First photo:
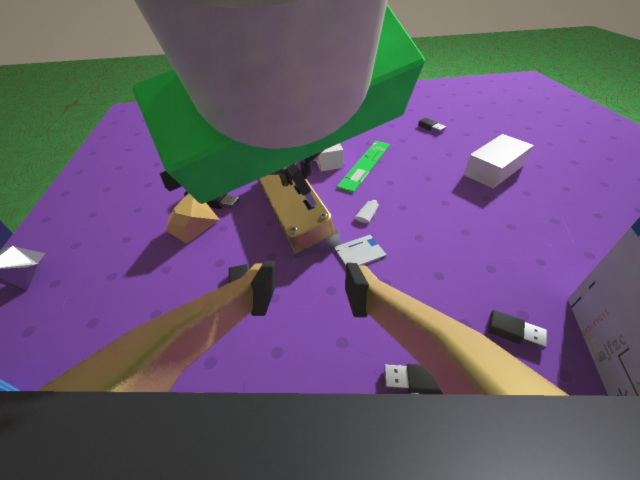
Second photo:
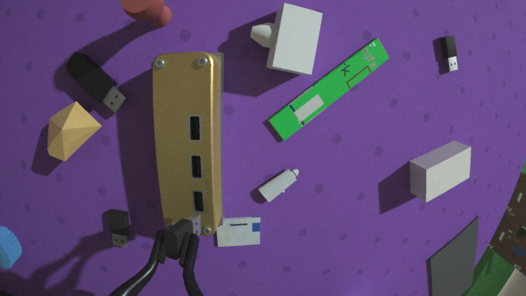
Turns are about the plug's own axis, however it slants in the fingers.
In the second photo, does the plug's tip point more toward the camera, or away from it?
Away
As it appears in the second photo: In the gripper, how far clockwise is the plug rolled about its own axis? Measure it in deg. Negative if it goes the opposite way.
1
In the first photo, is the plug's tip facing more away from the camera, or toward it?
Away
